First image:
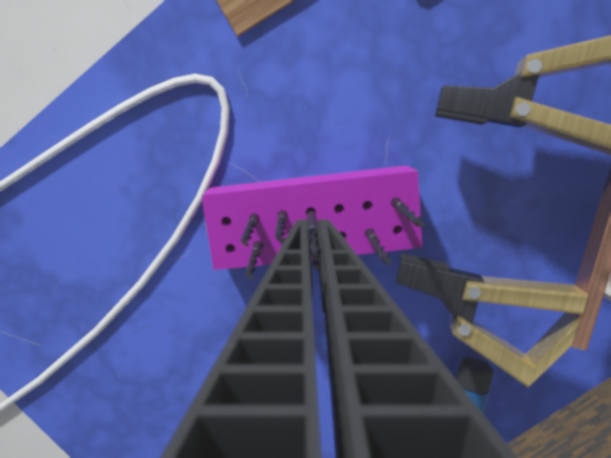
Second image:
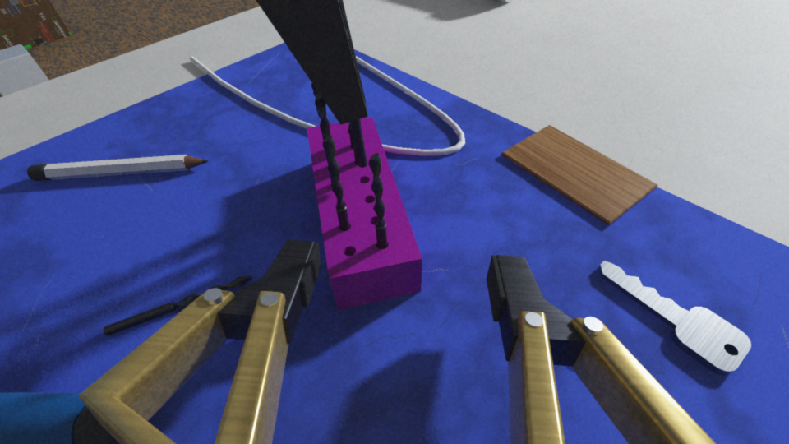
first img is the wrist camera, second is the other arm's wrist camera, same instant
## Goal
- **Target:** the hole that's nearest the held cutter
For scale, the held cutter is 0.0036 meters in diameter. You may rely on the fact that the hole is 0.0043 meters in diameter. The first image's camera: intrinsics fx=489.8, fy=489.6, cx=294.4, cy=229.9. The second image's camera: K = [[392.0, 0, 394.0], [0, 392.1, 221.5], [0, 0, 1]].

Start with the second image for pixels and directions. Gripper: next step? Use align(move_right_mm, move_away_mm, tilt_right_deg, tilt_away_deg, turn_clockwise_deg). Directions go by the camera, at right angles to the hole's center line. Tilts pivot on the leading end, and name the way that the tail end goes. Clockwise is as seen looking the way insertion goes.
align(-0.1, 0.1, 2, 0, 0)
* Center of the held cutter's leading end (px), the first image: x=311, y=215
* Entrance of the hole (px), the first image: x=310, y=212
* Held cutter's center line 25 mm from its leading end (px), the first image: x=313, y=232
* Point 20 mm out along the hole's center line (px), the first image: x=312, y=222
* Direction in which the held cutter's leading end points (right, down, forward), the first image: [0.01, -0.26, 0.97]
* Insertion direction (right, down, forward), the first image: [0.00, -0.23, 0.97]
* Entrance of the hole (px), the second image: x=364, y=179
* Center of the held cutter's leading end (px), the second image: x=362, y=165
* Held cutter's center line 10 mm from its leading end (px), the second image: x=359, y=144
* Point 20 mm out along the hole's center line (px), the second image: x=359, y=138
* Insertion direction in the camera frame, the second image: [0.03, 0.66, 0.75]
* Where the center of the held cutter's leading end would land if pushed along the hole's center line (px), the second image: x=364, y=179
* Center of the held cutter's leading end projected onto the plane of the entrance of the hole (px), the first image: x=310, y=212
